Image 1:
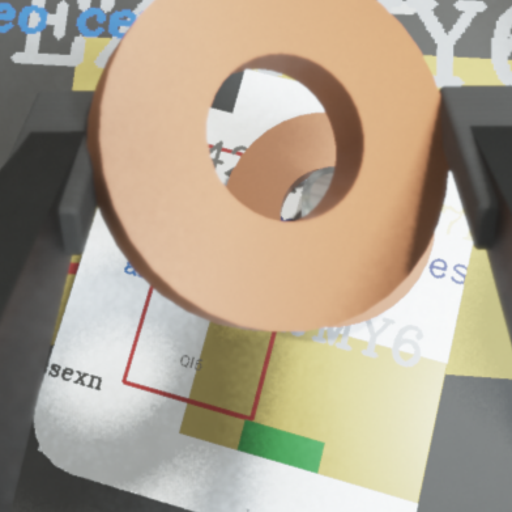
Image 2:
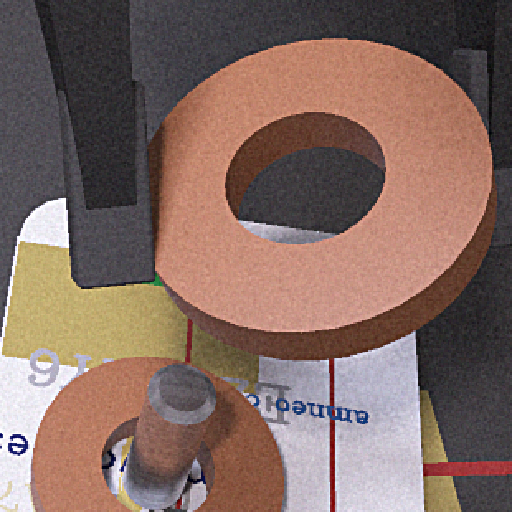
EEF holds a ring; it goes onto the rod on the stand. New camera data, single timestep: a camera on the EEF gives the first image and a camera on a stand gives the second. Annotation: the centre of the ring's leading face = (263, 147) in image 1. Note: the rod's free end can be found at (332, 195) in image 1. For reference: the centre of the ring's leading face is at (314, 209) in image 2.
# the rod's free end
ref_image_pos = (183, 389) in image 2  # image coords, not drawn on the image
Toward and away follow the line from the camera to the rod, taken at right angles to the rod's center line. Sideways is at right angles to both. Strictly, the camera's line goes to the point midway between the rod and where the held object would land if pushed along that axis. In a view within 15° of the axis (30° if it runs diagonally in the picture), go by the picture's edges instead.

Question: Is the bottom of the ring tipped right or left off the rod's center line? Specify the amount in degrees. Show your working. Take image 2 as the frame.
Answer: Bottom at (314, 209)
10 mm back along its center line: (301, 171)
If it were straight, that would be at (332, 167)
The difference has a component of 27.0 px left
At about 7.51 px/mm, that's 27.0 / 7.51 = 3.6 mm
Its upper end leans asin(3.6 / 10) = 21° that way, so its bottom points right
Answer: Right, 21 deg
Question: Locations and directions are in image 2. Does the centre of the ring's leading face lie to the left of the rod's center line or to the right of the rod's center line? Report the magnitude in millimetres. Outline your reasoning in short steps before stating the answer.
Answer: Bottom at (314, 209), rod at (183, 389)
Gap along the axis ≈ 50.8 mm
Pushed straight on, it lands at (244, 380)
Its miss has a component of 54.0 px right
Scale that way ≈ 5.9 px/mm
Offset = 54.0 / 5.9 = 9.2 mm
Answer: Right, 9.2 mm
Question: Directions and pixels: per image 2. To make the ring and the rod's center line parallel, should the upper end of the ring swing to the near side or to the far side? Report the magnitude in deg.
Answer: Far side, 11 deg
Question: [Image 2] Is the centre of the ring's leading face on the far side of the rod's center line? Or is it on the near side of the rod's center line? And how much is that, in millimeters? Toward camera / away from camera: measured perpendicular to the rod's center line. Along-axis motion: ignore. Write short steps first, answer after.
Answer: Bottom at (314, 209), rod at (183, 389)
Gap along the axis ≈ 50.8 mm
Pushed straight on, it lands at (244, 380)
Its miss has a component of 30.5 px to the far side
Scale that way ≈ 4.93 px/mm
Offset = 30.5 / 4.93 = 6.2 mm
Answer: Far side, 6.2 mm
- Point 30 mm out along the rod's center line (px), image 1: (338, 168)
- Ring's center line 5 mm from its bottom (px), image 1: (277, 140)
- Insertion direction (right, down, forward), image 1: [0.04, 0.26, 0.96]
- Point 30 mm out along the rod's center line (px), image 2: (214, 297)
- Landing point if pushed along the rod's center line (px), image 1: (275, 200)
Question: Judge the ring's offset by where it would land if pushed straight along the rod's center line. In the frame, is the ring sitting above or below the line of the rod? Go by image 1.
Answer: Below
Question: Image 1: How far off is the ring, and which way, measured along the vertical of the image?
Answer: 0.8 mm toward the bottom
